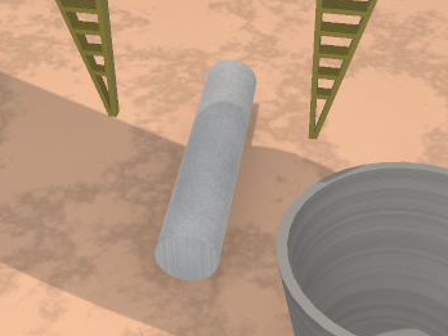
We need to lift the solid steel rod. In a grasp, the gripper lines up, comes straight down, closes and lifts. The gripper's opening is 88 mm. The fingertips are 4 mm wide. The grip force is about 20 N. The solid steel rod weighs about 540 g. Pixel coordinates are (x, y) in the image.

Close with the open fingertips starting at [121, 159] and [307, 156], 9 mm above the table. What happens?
It's held firmly, and lifts cleanly.
